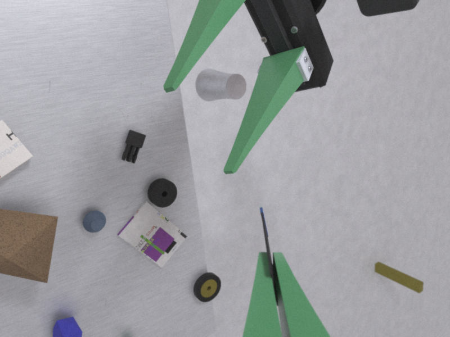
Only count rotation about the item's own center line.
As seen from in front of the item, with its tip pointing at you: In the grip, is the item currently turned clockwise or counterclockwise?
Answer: Clockwise
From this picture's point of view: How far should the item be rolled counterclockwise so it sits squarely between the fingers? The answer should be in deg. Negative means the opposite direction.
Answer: -12
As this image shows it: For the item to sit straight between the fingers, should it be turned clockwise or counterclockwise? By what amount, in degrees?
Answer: 12 deg clockwise
